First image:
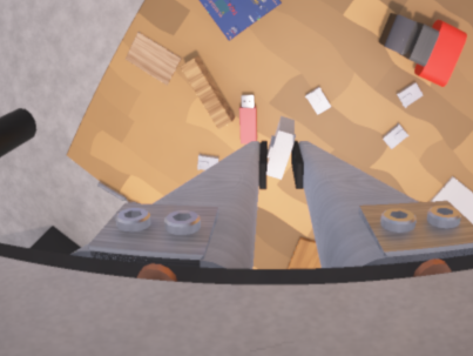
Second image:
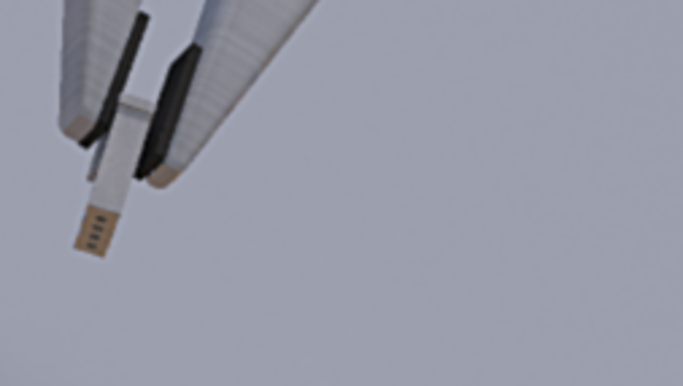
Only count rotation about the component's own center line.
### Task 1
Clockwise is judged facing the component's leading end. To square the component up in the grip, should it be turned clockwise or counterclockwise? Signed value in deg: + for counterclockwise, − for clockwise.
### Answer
-17
